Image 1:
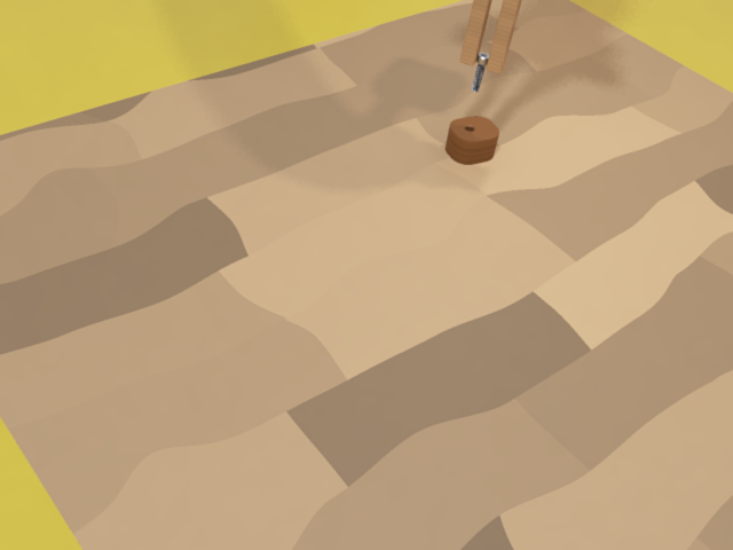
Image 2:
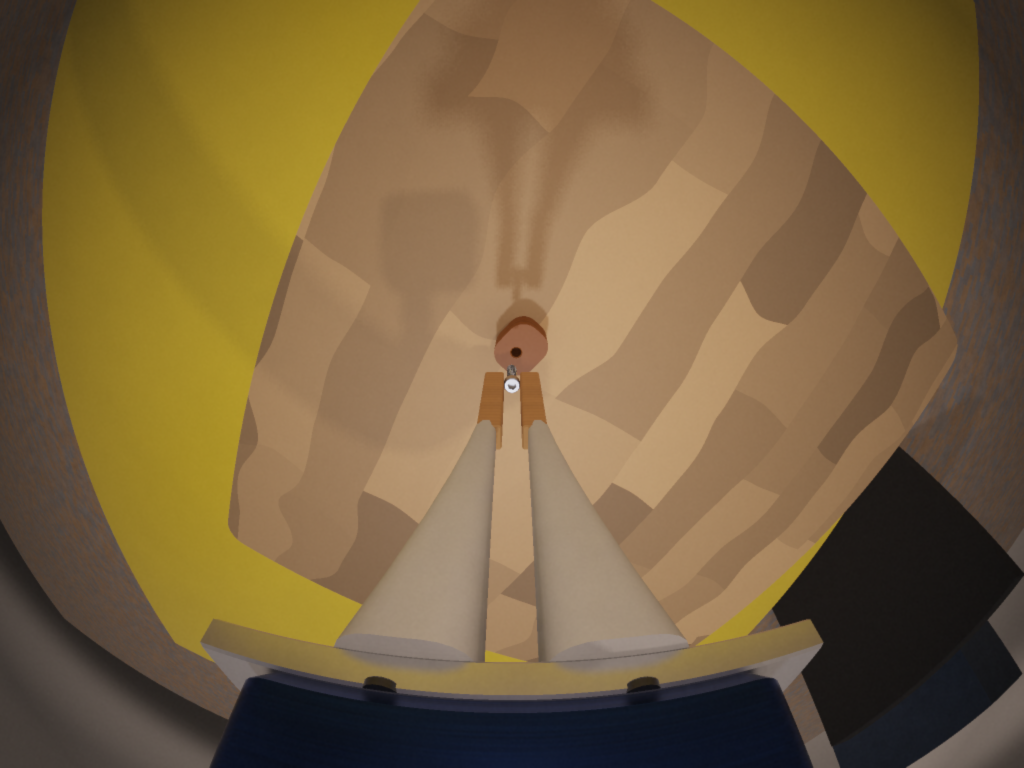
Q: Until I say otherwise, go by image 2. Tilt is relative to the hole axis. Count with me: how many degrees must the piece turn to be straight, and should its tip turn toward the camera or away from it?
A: 2 degrees, toward the camera.
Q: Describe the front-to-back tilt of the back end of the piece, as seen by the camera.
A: Leaning toward the camera
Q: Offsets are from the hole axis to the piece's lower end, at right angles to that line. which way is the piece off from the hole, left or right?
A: left
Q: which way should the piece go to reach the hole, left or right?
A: right
